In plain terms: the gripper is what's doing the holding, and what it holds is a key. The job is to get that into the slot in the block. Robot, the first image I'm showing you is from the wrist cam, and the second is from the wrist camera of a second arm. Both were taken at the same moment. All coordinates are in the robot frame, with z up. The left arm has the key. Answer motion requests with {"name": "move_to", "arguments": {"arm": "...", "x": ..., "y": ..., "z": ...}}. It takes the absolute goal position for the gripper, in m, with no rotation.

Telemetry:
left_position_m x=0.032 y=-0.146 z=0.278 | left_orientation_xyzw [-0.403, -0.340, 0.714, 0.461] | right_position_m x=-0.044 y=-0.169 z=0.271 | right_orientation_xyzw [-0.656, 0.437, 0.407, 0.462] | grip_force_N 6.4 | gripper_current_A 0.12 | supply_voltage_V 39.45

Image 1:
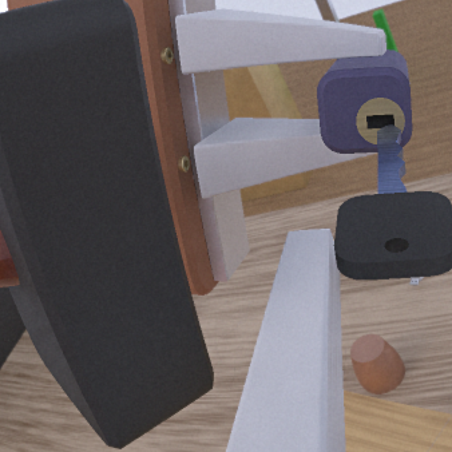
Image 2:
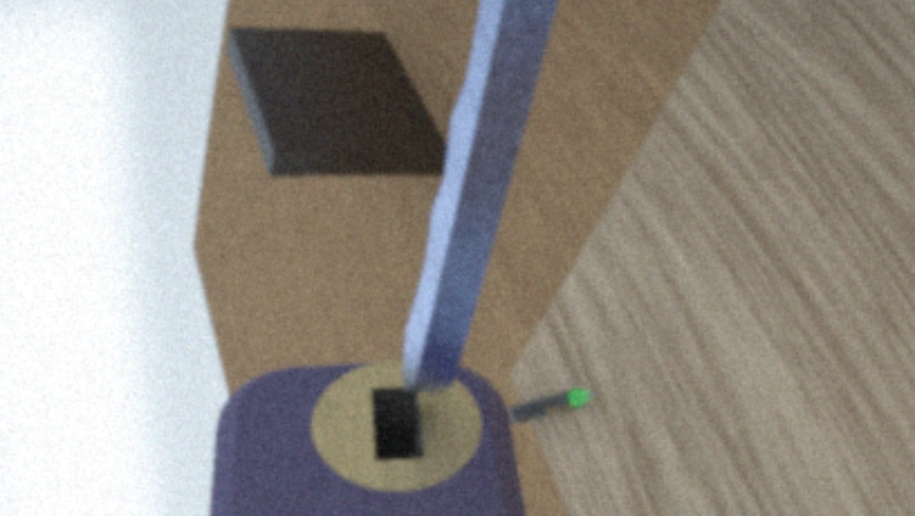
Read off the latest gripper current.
0.12 A

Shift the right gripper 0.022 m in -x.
{"name": "move_to", "arguments": {"arm": "right", "x": -0.066, "y": -0.169, "z": 0.271}}
